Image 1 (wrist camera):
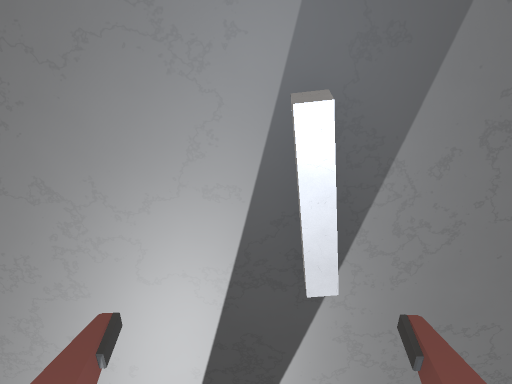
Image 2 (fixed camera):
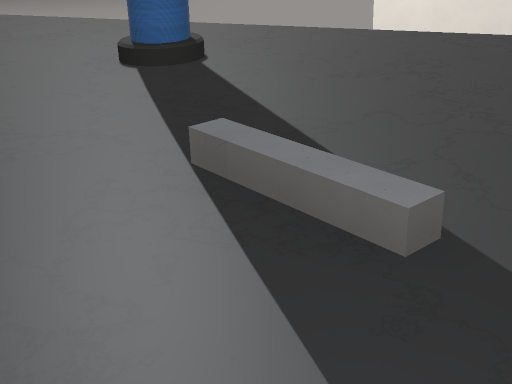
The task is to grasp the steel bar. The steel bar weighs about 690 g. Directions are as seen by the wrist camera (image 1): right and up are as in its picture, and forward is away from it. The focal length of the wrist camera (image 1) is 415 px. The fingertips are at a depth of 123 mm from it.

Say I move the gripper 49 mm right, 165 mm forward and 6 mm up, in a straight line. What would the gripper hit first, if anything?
Nothing
